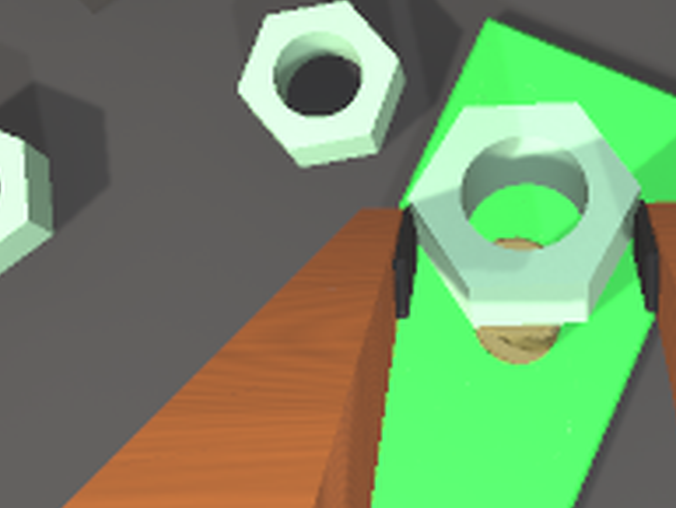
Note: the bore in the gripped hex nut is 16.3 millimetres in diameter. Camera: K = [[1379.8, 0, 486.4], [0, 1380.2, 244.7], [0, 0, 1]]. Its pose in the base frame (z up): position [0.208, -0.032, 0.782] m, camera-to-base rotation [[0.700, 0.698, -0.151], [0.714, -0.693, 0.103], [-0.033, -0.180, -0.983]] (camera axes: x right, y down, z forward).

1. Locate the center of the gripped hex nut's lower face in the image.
[525, 237]
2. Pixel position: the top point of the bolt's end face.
[514, 239]
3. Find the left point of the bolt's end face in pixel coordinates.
[466, 287]
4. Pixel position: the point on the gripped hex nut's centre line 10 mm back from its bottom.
[524, 204]
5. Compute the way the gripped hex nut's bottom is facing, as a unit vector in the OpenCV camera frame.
[0.04, 0.42, 0.91]
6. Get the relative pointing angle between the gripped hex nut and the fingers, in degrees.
46 degrees
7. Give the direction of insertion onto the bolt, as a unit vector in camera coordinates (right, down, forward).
[0.03, 0.18, 0.98]
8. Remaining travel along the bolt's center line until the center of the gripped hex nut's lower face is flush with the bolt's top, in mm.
Unclear from nearly end-on: probably 17 to 39 mm. A look from the side would settle it.
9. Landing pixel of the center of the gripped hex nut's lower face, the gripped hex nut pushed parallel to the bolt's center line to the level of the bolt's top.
[526, 263]
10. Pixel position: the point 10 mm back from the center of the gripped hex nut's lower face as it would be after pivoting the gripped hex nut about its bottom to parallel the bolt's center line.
[525, 223]
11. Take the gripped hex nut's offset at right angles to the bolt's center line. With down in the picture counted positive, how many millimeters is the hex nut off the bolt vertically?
-4 mm
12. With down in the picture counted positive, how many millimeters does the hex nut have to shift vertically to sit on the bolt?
4 mm
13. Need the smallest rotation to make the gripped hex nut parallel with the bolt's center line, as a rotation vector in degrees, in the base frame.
[10, 11, 0]
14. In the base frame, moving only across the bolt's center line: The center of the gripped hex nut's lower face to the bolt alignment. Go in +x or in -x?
+x
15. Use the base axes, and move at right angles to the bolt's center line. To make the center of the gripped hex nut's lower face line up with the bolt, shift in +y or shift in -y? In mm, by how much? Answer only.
-y, 4 mm
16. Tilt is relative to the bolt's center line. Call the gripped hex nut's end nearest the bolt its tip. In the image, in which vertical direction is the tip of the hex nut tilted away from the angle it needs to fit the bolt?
Down
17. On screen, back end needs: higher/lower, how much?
Lower, 14°
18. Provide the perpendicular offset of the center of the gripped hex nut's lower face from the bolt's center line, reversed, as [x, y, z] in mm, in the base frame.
[1.3, -3.8, 0.0]
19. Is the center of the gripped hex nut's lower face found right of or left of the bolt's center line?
Right
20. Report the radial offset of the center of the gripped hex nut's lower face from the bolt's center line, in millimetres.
4 mm
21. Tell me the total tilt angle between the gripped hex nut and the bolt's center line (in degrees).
14 degrees
